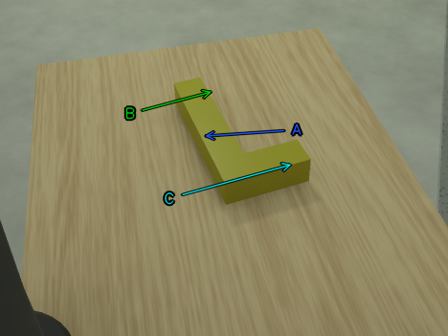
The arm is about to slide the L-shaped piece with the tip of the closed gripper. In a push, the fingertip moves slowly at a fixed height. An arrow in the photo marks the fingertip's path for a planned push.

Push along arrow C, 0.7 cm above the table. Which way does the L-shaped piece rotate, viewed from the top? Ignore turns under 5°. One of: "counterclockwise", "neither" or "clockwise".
counterclockwise
